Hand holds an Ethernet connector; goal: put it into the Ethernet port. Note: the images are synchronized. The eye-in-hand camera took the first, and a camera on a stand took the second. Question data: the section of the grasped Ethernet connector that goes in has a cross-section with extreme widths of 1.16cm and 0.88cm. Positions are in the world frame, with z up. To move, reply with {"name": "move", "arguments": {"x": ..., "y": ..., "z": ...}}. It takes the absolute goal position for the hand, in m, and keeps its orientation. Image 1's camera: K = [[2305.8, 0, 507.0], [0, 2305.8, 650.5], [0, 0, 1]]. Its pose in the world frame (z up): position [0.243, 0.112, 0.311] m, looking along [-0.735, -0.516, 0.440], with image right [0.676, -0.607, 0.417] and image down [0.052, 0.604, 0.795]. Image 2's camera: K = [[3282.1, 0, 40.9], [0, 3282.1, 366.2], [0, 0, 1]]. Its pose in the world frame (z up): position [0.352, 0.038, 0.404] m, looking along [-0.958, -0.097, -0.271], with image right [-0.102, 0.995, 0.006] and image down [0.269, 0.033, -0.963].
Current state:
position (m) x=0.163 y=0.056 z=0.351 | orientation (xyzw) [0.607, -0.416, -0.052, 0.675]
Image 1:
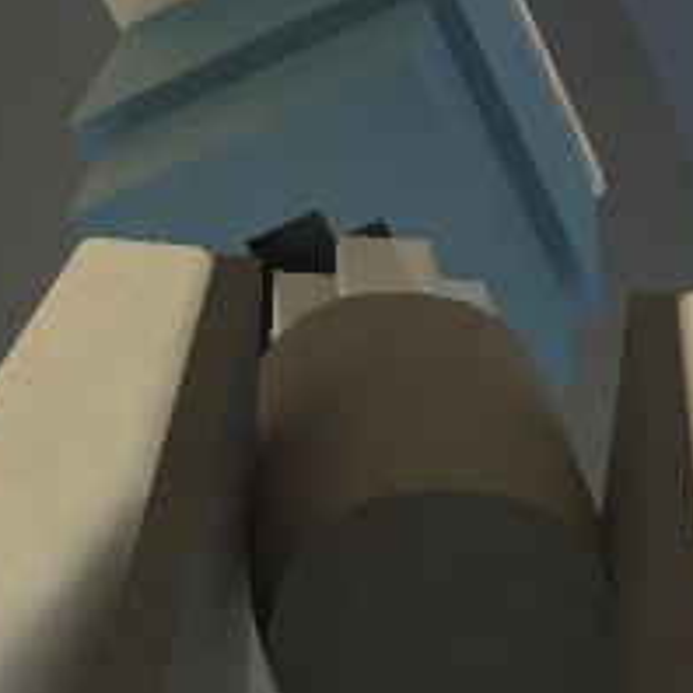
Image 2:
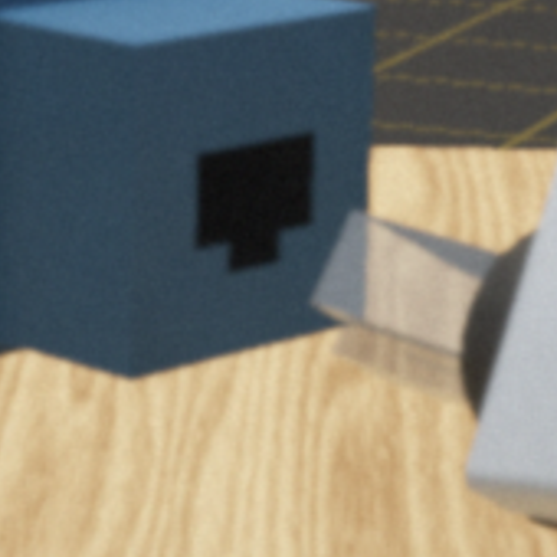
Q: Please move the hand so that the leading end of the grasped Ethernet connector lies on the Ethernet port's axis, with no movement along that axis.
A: {"name": "move", "arguments": {"x": 0.158, "y": 0.060, "z": 0.354}}
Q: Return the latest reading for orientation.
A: [0.607, -0.416, -0.052, 0.675]
